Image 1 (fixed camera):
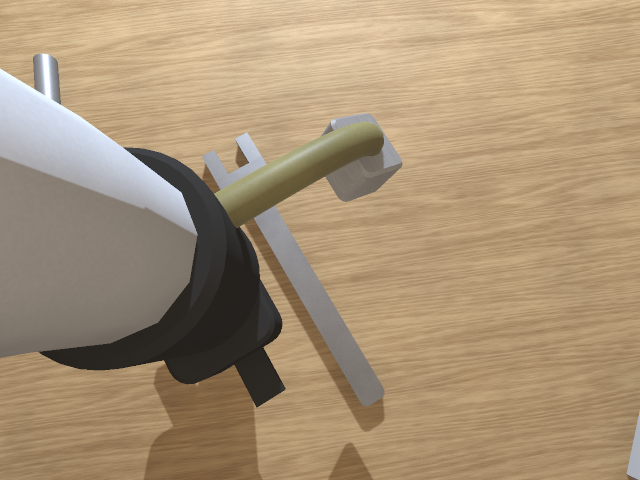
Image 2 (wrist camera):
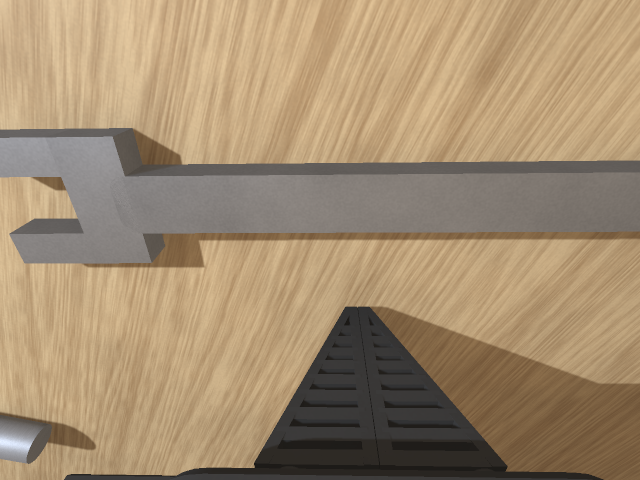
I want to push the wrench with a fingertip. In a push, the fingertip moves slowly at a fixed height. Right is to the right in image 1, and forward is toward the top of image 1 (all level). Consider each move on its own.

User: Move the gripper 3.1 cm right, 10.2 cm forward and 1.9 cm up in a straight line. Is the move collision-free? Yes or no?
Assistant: Yes

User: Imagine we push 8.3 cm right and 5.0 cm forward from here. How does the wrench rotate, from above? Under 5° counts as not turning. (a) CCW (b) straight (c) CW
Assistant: a

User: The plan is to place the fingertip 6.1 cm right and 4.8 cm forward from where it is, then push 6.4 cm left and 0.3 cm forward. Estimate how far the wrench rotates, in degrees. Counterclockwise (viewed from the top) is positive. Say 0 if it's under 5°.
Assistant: 16

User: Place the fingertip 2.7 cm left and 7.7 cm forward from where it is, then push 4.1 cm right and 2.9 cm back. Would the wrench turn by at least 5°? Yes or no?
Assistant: No

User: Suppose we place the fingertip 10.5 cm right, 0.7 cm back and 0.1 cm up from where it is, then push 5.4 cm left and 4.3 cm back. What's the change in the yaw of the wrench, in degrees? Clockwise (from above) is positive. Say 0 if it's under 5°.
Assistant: 19

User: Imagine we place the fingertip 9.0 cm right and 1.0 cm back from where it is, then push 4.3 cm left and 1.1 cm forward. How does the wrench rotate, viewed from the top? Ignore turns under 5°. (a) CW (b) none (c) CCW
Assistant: a

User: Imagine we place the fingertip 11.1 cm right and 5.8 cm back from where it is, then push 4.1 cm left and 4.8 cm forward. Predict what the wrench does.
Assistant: It slides along with almost no turn.

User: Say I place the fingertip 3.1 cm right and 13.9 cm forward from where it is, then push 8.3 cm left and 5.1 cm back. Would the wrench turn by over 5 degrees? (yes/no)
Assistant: yes

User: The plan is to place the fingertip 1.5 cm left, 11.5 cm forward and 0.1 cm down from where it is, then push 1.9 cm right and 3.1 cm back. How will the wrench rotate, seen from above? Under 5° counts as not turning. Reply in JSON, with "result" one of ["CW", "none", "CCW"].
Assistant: {"result": "none"}

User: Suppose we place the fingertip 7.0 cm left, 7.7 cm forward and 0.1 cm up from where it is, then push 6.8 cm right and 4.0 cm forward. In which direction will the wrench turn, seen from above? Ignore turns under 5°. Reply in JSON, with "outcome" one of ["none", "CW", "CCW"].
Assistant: {"outcome": "CW"}

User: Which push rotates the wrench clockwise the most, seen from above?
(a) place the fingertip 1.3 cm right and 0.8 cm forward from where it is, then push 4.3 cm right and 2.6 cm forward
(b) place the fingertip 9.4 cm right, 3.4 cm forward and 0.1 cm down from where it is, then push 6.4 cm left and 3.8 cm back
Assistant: (b)

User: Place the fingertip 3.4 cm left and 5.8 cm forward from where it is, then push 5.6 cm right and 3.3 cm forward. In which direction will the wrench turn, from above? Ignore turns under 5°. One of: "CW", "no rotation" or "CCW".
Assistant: CW
